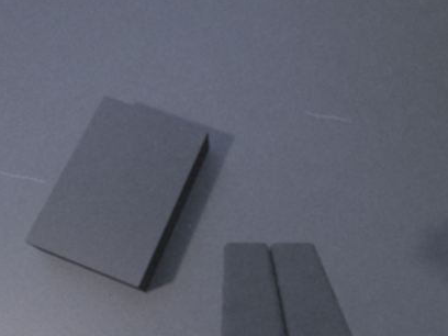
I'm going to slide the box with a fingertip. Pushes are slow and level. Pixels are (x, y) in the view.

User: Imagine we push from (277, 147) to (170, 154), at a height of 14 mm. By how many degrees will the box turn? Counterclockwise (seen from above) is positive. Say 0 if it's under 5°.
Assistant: 22
